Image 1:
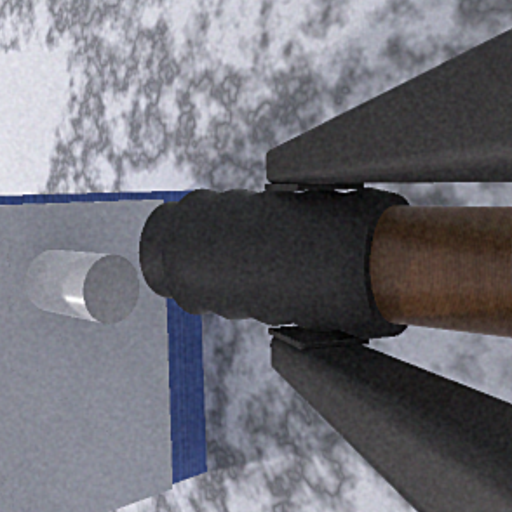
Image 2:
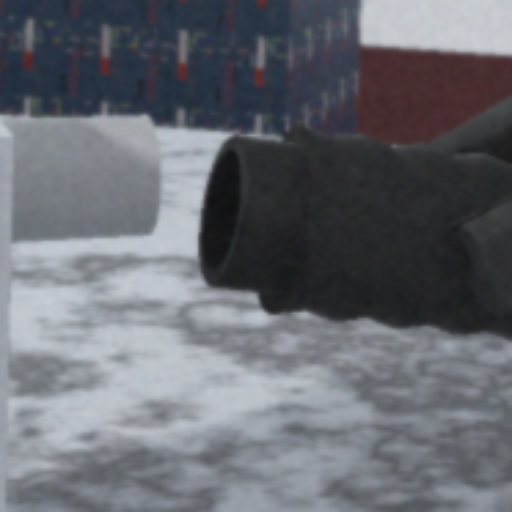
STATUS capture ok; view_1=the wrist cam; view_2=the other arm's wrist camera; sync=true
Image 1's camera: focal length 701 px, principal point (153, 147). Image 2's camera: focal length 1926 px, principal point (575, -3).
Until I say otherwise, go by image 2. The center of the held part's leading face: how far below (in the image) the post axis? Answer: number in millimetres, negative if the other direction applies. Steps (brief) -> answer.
Leading end at (221, 210), post at (147, 175)
Gap along the axis ≈ 12.5 mm
Pushed straight on, it lands at (130, 214)
Its miss has a component of 38.2 px down in the image
Scale that way ≈ 7.56 px/mm
Offset = 38.2 / 7.56 = 5.1 mm
Final answer: 5.1

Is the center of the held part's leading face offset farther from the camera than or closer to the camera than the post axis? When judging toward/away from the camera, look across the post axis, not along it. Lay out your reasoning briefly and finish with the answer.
Image 2: leading end at (221, 210), post at (147, 175)
Image 1: leading end at (170, 249), post at (112, 289)
Let g be the gap along the axis, d the offset away from image 2's camera, and s the offset downward in image 2
s ≈ 5.1 mm
In image 2 it looks 9.9 mm out along the axis: 0.98 g - 0.22 d = 9.9
In image 1 it looks -10.5 mm across the axis (down is positive): -1.0 d + 0.01 s = -10.5
Solving: g = 12.5 mm, d = 10.6 mm
Final answer: Farther

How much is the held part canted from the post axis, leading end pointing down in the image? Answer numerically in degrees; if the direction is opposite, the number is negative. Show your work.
Leading end at (221, 210)
30 mm back along its center line: (423, 237)
If it were straight, that would be at (426, 200)
The difference has a component of 37.3 px down in the image
At about 6.96 px/mm, that's 37.3 / 6.96 = 5.4 mm
Its back end leans asin(5.4 / 30) = 10° that way, so its leading end points up in the image
Final answer: -10

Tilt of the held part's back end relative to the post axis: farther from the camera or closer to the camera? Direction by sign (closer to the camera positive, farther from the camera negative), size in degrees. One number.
-1
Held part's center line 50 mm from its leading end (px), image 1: (389, 263)
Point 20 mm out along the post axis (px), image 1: (167, 297)
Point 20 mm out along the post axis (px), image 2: (295, 169)
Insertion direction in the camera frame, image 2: [-0.90, 0.00, -0.43]
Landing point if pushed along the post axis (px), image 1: (137, 246)

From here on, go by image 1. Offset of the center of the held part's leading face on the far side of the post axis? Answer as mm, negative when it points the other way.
5.7

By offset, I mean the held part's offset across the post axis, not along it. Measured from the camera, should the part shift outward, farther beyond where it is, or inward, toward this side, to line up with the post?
Inward
